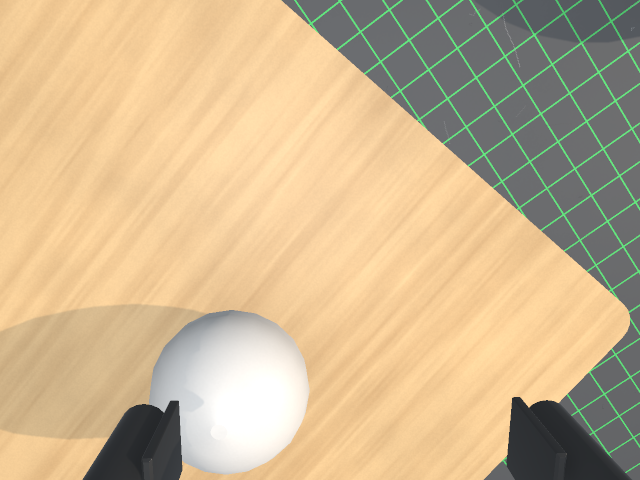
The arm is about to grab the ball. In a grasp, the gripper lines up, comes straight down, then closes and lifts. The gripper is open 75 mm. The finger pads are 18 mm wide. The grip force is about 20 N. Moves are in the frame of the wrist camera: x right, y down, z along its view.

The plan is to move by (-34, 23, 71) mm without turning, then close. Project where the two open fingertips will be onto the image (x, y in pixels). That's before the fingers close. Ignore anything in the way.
(138, 426) and (345, 424)

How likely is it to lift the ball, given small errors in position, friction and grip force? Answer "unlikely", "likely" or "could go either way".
likely

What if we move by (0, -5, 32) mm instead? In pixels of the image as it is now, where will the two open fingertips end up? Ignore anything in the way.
(210, 376) and (469, 374)

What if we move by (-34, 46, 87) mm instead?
(152, 470) and (344, 467)
